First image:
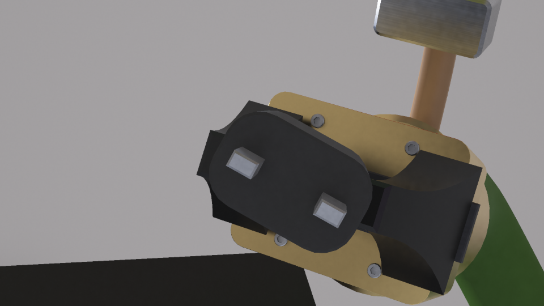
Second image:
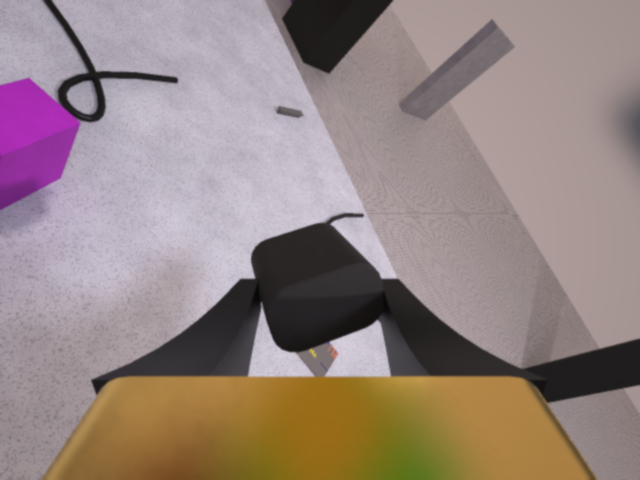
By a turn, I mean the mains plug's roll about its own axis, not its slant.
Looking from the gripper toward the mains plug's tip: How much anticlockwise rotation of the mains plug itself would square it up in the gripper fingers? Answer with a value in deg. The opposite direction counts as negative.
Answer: -13.3

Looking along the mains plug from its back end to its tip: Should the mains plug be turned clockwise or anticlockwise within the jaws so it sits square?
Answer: clockwise
